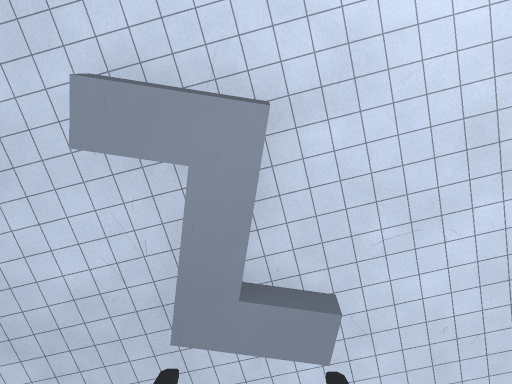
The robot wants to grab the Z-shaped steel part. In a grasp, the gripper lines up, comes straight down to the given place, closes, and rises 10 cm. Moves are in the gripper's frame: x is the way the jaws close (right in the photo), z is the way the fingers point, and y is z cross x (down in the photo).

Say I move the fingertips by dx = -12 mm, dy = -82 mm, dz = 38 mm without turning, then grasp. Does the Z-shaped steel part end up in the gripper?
No.

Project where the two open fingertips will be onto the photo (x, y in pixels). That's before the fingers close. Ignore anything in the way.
(158, 110) and (293, 113)

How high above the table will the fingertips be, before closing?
7 mm

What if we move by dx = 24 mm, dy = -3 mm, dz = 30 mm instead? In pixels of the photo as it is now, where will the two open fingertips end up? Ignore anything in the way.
(253, 311) and (374, 314)

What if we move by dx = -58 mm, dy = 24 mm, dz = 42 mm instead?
(71, 343) and (178, 346)

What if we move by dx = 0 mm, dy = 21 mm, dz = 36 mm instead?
(196, 351) and (309, 354)

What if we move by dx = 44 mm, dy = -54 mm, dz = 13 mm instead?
(314, 210) and (465, 213)

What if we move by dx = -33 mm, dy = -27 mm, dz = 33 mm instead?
(107, 254) and (232, 257)
